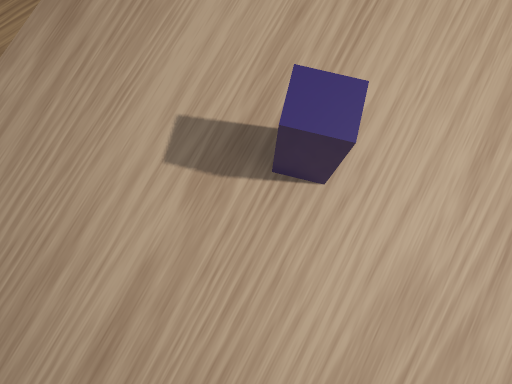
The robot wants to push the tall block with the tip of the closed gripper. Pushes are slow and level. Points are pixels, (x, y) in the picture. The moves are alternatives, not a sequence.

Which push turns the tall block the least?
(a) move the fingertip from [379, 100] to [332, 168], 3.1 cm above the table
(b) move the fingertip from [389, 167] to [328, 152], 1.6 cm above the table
(b)
